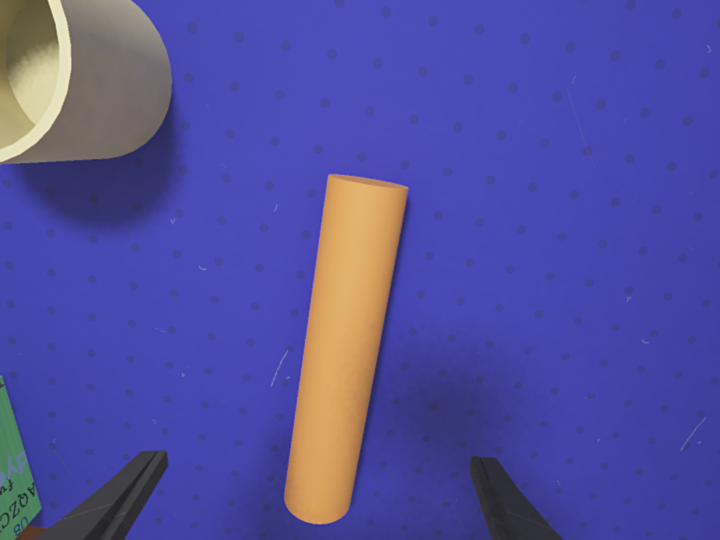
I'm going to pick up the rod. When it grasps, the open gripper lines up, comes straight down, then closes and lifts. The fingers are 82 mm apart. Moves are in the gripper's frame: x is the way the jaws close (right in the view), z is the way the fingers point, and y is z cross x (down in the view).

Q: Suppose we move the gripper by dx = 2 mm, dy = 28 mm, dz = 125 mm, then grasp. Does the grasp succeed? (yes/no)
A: yes

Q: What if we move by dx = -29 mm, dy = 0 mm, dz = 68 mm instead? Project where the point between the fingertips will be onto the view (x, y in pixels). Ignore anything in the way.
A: (264, 350)

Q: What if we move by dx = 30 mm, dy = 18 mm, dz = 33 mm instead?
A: (411, 442)

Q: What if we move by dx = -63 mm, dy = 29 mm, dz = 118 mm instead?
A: (222, 357)

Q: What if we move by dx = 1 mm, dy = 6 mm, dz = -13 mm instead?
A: (320, 516)
